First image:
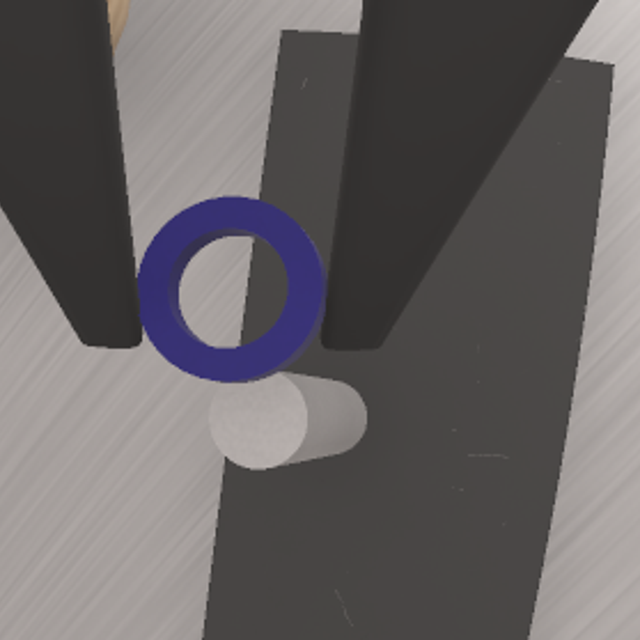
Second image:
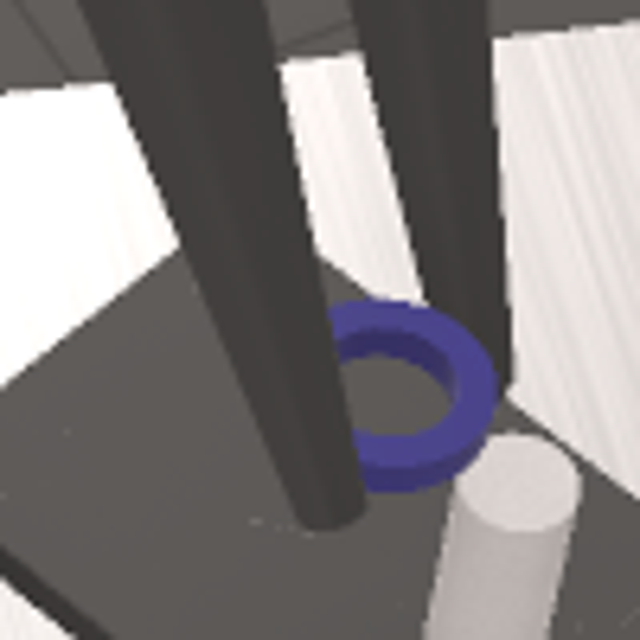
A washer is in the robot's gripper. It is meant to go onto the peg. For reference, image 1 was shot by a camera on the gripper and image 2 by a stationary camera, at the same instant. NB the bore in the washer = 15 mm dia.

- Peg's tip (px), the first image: (257, 418)
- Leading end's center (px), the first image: (236, 293)
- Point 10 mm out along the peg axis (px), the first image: (235, 419)
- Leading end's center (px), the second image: (382, 410)
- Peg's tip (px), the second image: (518, 482)
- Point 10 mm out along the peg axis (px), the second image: (531, 424)
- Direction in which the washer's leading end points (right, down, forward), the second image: [-0.06, 0.63, 0.77]
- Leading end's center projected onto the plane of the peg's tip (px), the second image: (380, 419)
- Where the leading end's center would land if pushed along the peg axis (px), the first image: (239, 294)
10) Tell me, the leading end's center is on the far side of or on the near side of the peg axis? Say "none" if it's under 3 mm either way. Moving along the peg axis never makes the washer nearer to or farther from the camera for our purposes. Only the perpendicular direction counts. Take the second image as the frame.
Far side
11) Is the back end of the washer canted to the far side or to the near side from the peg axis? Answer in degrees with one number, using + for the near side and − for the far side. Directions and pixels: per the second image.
-3
